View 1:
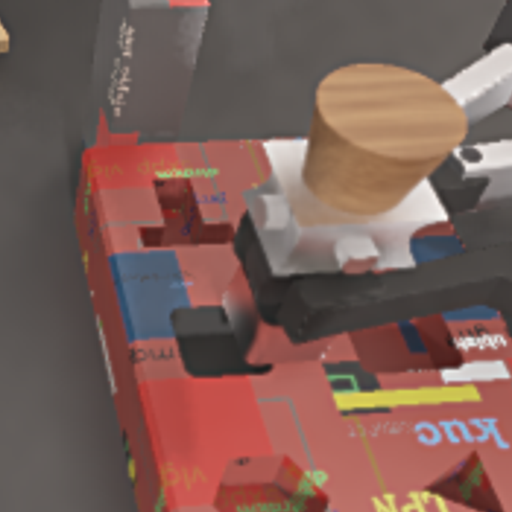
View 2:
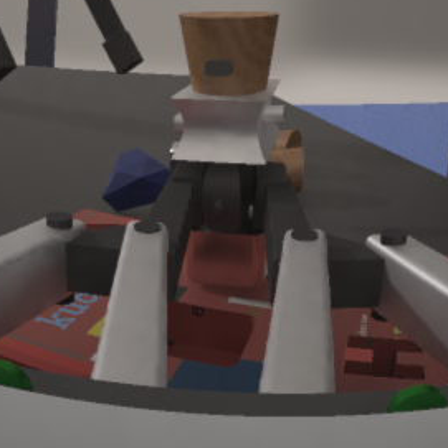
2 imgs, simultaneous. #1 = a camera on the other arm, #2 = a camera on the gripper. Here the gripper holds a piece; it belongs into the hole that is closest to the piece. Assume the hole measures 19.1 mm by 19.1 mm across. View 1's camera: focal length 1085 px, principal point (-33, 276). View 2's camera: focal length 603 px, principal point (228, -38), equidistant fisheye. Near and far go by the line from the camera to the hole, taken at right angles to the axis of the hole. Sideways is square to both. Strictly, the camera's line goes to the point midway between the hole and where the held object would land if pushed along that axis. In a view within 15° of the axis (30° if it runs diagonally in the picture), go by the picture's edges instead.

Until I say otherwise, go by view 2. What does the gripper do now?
Swing the piece's rear end 4° right and 3° away from the camera, pivoting on its leading end. Twist it 3° clockwise, as seen from its rear end. Shift the piece 2 mm right and 10 mm away from the camera. Then slide it straight in.

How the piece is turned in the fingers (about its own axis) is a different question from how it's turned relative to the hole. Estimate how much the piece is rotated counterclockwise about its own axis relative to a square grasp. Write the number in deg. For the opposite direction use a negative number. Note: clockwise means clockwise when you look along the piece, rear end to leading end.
-10

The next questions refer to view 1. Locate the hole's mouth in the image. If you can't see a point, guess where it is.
(220, 340)

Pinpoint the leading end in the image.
(271, 328)

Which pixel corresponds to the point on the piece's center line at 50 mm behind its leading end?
(361, 165)

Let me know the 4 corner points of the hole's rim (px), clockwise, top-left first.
(166, 307), (252, 303), (277, 374), (186, 379)

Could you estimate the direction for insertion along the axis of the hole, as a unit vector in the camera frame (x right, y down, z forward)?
[-0.03, 0.65, 0.76]

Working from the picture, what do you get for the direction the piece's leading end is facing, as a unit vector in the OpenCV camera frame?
[-0.09, 0.61, 0.79]

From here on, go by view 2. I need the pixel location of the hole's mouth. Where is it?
(238, 261)

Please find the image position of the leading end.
(230, 269)

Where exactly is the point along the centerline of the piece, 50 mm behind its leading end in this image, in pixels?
(229, 72)

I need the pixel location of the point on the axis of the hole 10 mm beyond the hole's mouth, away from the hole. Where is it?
(241, 227)

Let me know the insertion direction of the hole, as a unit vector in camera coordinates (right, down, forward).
[-0.06, 1.00, -0.07]

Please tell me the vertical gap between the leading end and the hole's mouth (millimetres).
2 mm

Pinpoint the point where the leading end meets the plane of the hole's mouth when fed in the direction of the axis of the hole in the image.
(230, 278)

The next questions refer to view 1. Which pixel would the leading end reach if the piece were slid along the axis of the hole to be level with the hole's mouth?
(269, 335)

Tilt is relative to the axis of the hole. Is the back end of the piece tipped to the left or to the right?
right

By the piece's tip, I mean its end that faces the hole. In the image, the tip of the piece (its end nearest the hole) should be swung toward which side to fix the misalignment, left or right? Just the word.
right
